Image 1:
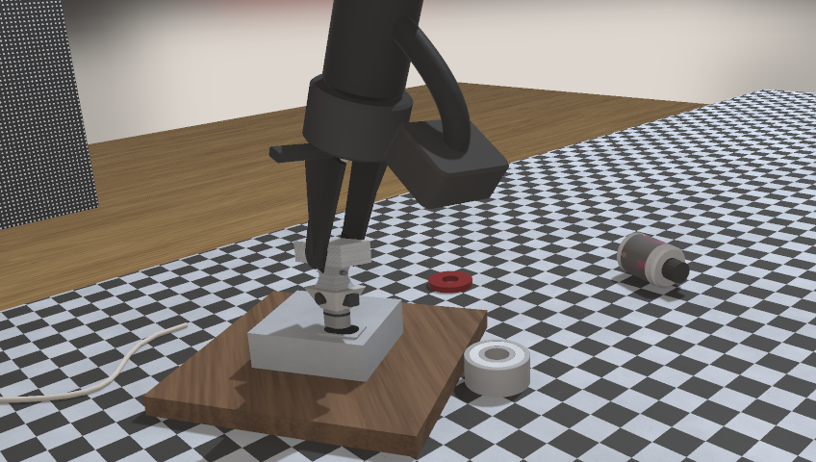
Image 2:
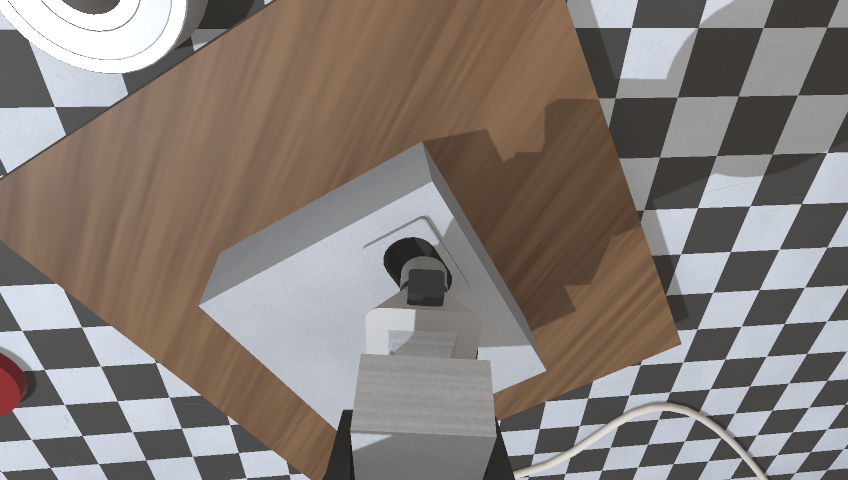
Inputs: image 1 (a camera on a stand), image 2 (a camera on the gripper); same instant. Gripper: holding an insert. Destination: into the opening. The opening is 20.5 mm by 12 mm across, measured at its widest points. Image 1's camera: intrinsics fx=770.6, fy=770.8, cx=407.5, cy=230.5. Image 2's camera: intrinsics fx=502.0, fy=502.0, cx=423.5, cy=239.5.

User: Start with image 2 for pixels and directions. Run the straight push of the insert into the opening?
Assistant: No. Swing the insert's rear end 8° right and 9° toward the camera, pivoting on its tip. Twist it 31° counterclockwise, as seen from its rear end. Move the insert 0.8 mm left and 2.4 mm toward the camera. Then slide it straight in.
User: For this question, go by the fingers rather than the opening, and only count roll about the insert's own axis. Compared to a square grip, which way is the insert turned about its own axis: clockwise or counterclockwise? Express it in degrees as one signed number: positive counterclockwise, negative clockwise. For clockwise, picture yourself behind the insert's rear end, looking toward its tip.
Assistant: 0
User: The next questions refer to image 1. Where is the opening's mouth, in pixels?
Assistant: (341, 328)
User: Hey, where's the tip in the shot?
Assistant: (337, 325)
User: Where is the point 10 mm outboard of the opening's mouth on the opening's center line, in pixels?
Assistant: (340, 314)
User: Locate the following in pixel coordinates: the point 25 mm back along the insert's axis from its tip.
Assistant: (334, 285)
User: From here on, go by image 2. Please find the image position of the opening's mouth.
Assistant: (418, 271)
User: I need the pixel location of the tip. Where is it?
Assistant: (423, 282)
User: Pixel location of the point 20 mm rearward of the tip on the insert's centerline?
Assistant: (421, 347)
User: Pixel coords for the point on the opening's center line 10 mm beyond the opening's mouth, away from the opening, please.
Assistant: (422, 295)
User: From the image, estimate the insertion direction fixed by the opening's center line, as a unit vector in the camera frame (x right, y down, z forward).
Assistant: [-0.10, -0.55, 0.83]
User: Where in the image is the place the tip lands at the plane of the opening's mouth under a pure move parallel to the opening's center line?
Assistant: (422, 277)
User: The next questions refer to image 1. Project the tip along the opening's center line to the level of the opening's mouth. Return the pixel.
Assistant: (338, 328)
